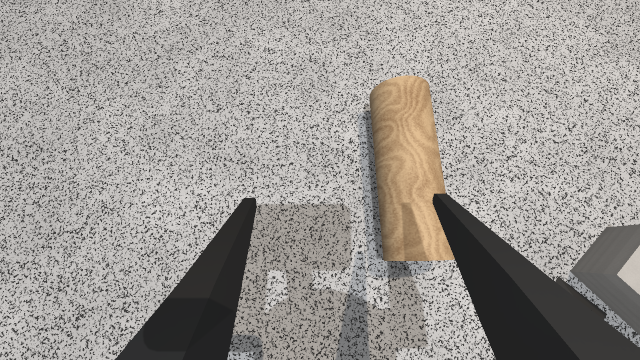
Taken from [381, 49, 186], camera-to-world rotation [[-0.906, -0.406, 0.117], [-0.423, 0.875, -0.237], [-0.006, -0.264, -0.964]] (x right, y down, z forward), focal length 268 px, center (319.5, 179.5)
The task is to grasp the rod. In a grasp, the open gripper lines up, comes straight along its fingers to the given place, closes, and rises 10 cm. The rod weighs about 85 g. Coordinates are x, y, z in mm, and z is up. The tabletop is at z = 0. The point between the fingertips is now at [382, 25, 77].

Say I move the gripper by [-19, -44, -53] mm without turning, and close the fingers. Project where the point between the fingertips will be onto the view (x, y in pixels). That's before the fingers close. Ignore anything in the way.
[393, 166]

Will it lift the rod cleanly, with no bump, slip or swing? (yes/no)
yes

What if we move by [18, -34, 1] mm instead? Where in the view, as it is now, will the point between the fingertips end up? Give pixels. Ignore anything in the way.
[338, 114]

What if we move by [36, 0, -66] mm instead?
[287, 196]

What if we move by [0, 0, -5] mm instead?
[343, 201]

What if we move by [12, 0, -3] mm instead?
[318, 188]
